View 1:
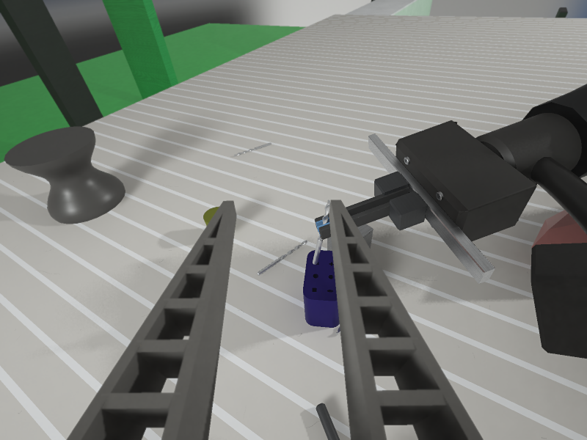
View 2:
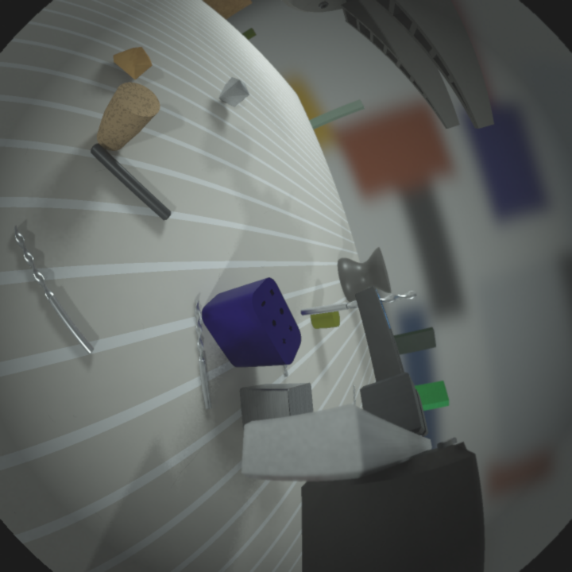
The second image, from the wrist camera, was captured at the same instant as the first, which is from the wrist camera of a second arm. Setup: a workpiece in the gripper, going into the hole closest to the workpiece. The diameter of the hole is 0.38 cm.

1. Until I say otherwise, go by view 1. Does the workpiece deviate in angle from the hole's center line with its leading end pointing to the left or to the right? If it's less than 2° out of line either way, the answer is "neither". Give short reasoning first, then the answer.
Leading end at (314, 262)
50 mm back along its center line: (326, 210)
If it were straight, that would be at (313, 208)
The difference has a component of 13.6 px to the right
At about 1.73 px/mm, that's 13.6 / 1.73 = 7.9 mm
Its back end leans asin(7.9 / 50) = 9° that way, so its leading end points to the left
So: Left

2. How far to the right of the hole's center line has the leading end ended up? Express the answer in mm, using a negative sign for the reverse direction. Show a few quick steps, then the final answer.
Leading end at (314, 262), hole at (315, 276)
Gap along the axis ≈ 10.3 mm
Pushed straight in, it lands at (315, 271)
Its miss has a component of 0.4 px to the left
Scale that way ≈ 1.4 px/mm
Offset = 0.4 / 1.4 = 0.3 mm
So: -0.3

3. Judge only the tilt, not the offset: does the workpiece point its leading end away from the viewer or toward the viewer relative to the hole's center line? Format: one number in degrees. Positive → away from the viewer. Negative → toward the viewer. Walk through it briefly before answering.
Leading end at (314, 262)
50 mm back along its center line: (326, 210)
If it were straight, that would be at (313, 208)
The difference has a component of 2.1 px toward the viewer
At about 1.13 px/mm, that's 2.1 / 1.13 = 1.9 mm
Its back end leans asin(1.9 / 50) = 2° that way, so its leading end points away from the viewer
So: 2

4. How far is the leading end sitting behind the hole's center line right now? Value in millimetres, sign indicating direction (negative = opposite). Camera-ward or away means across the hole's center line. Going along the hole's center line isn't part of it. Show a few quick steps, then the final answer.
View 1: leading end at (314, 262), hole at (315, 276)
View 2: leading end at (302, 312), hole at (281, 311)
Let g be the gap along the axis, d the offset away from view 1's camera, and s the offset to the right in view 1
s ≈ -0.3 mm
In view 1 it looks 9.0 mm out along the axis: 0.59 g + 0.8 d = 9.0
In view 2 it looks 10.0 mm out along the axis: 0.86 g + 0.28 d - 0.43 s = 10.0
Solving: g = 10.3 mm, d = 3.7 mm
So: 3.7
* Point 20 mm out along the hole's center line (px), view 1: (315, 257)
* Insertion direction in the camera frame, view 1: [0.07, 0.73, 0.68]
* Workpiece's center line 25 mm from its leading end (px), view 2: (346, 305)
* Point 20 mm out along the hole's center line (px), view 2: (316, 303)
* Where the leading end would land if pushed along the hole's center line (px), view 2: (284, 315)
